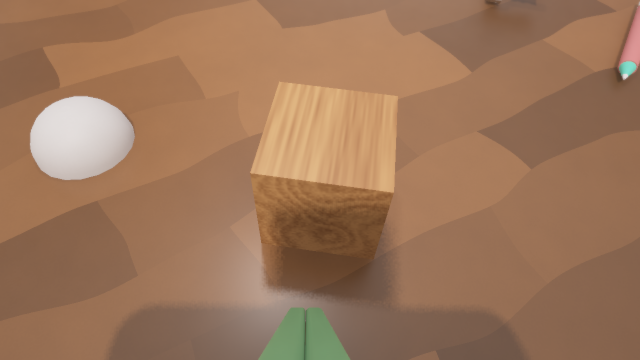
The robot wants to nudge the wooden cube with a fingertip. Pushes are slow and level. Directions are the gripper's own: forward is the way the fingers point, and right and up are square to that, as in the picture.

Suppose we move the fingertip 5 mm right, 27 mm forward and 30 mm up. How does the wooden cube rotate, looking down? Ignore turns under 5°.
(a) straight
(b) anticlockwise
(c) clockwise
a
